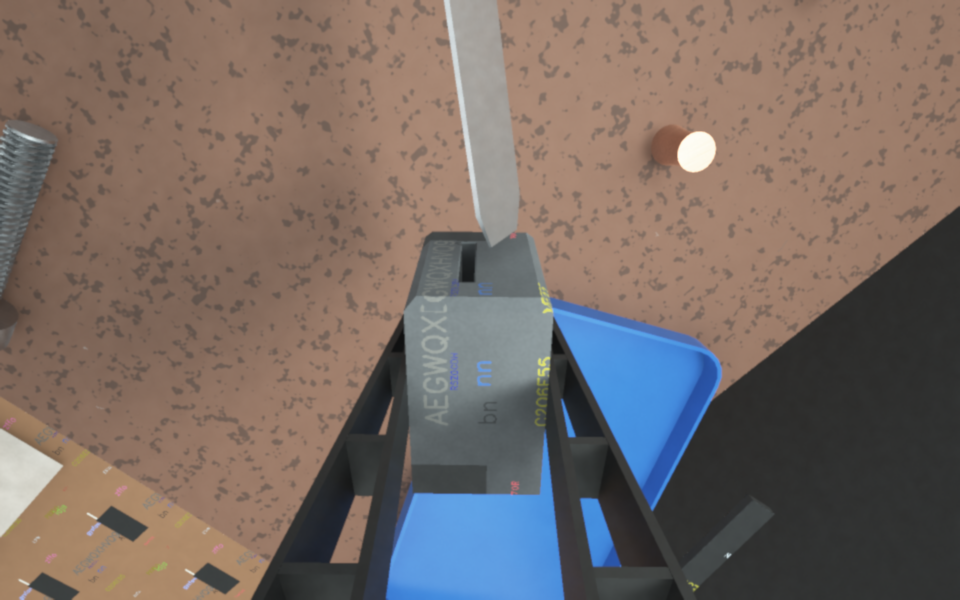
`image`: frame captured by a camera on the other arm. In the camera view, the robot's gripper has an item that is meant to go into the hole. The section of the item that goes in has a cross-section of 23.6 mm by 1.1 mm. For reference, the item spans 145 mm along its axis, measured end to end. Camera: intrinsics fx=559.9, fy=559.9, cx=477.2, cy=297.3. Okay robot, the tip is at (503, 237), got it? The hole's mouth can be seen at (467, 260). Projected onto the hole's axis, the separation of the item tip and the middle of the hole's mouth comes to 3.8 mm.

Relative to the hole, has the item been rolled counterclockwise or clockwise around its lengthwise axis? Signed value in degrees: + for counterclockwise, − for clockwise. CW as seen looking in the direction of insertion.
-24.5
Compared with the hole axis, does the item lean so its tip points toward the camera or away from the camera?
toward
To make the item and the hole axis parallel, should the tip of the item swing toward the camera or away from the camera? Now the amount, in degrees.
away, 4.9 degrees
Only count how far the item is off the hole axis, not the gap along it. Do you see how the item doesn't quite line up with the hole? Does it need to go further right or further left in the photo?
It needs to go further left.
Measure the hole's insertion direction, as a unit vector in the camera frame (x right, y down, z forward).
[-0.01, 0.91, 0.41]
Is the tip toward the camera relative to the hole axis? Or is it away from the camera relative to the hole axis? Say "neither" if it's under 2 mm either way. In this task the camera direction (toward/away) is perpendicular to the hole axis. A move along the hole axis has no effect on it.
away
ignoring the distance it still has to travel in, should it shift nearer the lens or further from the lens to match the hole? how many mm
nearer the lens, 5.5 mm
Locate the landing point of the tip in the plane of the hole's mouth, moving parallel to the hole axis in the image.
(503, 253)
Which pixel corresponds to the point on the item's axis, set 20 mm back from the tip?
(492, 152)
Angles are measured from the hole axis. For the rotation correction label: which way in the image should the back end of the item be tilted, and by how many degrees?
Right, 8.9°
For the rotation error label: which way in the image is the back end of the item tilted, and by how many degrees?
Left, 8.9°
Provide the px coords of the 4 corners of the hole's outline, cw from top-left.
(462, 242), (475, 242), (474, 282), (458, 281)
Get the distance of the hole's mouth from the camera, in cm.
13.0 cm
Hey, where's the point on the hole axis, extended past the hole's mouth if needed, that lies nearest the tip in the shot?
(467, 244)
